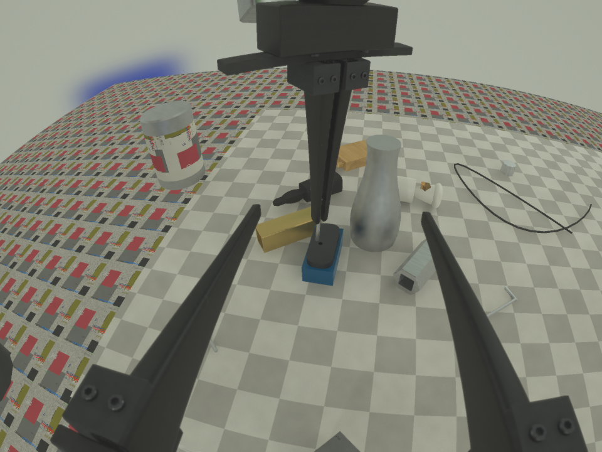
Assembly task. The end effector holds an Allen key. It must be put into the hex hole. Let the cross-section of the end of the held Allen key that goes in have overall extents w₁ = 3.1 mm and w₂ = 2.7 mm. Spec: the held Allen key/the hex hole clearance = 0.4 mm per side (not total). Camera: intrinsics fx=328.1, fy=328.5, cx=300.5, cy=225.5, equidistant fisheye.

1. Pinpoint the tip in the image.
[317, 240]

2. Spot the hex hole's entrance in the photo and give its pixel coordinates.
[320, 243]

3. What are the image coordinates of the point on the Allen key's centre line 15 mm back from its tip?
[318, 226]

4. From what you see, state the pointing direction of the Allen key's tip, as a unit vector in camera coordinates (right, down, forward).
[-0.01, 0.74, 0.68]

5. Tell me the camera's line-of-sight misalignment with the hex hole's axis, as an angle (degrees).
46°

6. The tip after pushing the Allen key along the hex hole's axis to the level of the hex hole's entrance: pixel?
[317, 244]

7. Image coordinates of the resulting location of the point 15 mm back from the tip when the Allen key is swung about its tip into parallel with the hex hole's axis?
[316, 226]

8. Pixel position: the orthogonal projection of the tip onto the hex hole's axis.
[320, 238]

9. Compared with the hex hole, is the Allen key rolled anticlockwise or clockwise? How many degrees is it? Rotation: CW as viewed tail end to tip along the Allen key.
Hard to tell from this view: probably between 12° clockwise and 78° anticlockwise. A closer look or another angle would help.

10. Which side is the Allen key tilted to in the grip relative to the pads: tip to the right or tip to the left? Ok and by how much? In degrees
0°
